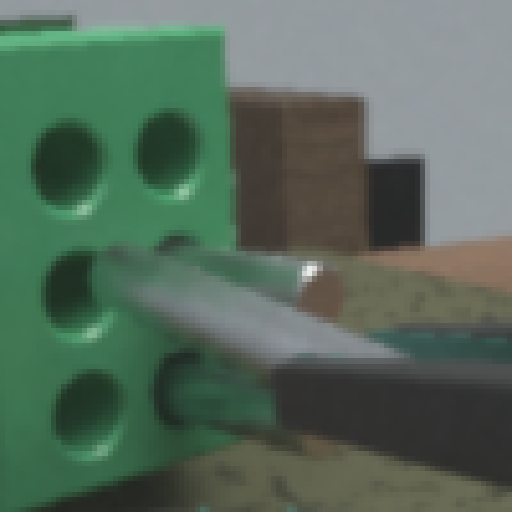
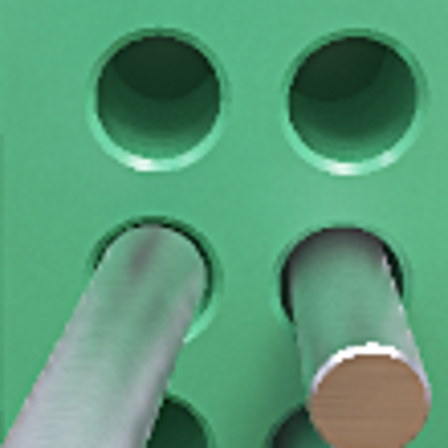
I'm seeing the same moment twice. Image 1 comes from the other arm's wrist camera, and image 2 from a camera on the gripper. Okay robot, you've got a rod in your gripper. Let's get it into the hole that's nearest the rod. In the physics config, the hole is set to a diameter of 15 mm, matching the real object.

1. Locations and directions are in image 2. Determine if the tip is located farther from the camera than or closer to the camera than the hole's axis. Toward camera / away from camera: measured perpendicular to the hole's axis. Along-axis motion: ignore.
closer
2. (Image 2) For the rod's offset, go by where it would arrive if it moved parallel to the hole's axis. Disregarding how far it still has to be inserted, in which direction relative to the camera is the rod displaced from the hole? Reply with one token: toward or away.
toward
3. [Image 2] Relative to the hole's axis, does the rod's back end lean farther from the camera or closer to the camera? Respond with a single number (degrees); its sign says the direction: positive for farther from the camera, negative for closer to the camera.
6
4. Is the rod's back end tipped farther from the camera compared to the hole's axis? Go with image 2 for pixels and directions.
yes
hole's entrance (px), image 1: (81, 294)
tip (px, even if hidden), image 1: (120, 275)
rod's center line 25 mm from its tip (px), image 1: (196, 310)
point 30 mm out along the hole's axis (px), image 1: (186, 317)
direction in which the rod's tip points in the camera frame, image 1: [-0.53, -0.30, 0.79]
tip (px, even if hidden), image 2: (153, 273)
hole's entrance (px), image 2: (153, 283)
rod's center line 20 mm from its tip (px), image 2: (121, 344)
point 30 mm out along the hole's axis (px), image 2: (145, 367)
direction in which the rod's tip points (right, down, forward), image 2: [0.27, -0.42, 0.87]
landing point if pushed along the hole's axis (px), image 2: (156, 245)
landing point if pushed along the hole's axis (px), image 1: (80, 268)
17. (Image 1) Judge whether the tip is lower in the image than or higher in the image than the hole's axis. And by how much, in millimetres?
5 mm higher
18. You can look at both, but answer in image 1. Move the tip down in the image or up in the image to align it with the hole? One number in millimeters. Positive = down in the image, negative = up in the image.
5
